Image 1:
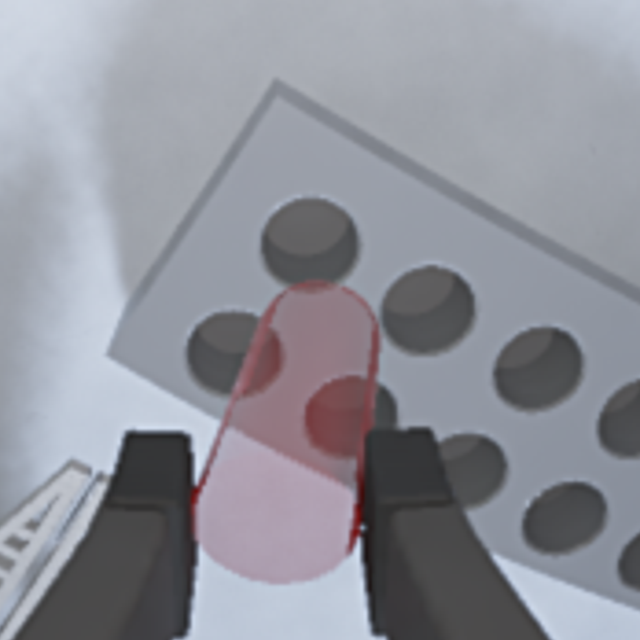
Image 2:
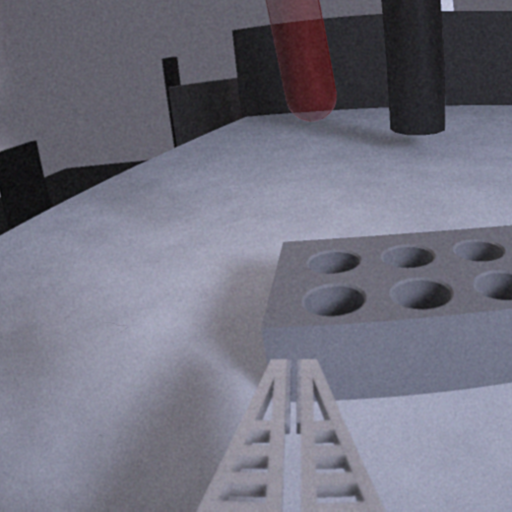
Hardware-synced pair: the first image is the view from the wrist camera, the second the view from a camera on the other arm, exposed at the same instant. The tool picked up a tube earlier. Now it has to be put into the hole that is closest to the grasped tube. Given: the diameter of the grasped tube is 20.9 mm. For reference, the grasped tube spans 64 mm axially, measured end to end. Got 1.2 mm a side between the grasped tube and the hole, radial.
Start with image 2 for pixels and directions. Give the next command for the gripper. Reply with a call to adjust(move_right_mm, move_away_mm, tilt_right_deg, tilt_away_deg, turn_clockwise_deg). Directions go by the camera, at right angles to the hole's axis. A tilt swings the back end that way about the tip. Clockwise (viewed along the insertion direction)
adjust(2.8, -4.1, 5, 8, 0)
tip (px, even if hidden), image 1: (323, 316)
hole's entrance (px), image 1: (310, 244)
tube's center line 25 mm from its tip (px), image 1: (308, 380)
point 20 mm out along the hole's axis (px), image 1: (314, 269)
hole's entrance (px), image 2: (333, 260)
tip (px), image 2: (315, 120)
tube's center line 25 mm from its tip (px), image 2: (304, 62)
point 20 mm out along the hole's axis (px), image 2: (330, 219)
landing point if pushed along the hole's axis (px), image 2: (327, 257)
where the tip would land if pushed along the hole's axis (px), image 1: (308, 224)
